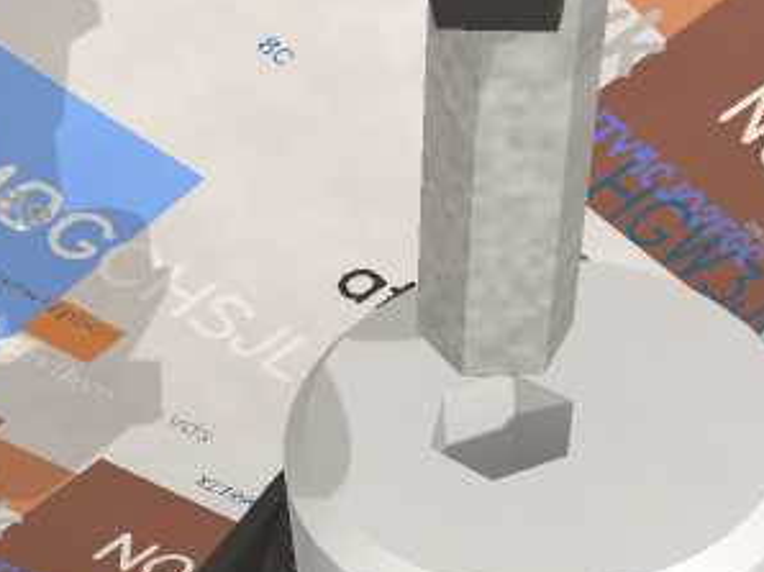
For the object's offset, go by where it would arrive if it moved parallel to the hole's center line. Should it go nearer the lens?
No
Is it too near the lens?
Yes
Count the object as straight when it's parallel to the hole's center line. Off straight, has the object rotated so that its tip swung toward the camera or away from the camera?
Away from the camera
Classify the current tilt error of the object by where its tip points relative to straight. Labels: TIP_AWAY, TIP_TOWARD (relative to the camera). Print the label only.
TIP_AWAY
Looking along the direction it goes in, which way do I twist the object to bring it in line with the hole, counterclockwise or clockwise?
Twist it 16° counterclockwise.
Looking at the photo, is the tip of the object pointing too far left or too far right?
It's pointing too far left.
